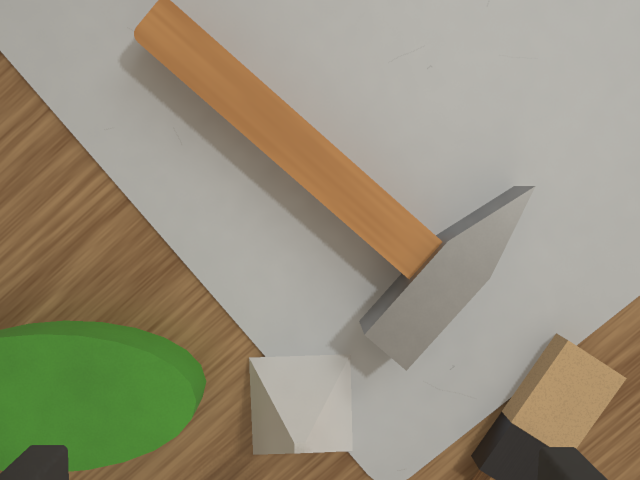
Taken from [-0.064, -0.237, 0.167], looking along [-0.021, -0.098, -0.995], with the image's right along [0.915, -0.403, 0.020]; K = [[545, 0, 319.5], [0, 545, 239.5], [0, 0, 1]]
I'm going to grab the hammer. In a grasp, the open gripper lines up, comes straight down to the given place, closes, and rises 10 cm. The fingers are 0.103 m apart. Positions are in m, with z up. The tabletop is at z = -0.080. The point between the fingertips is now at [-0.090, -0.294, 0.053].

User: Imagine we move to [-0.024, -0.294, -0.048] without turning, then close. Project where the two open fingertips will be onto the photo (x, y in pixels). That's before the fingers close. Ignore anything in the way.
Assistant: [327, 274] and [581, 277]

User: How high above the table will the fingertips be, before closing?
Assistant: 0.032 m

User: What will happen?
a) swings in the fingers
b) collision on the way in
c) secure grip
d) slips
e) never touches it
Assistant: e
